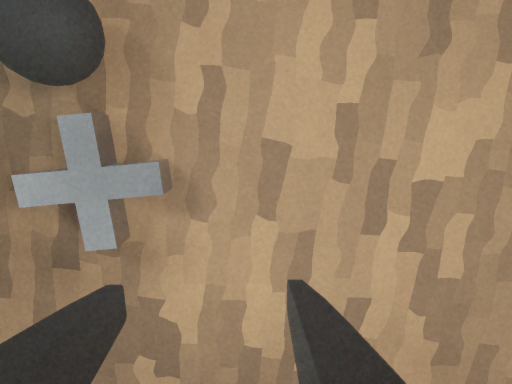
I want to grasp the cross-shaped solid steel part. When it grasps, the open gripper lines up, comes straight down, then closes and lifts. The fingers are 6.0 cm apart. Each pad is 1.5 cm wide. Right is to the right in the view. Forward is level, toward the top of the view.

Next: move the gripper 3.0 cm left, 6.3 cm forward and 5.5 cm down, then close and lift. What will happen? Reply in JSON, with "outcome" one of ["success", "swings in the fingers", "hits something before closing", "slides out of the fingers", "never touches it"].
{"outcome": "hits something before closing"}
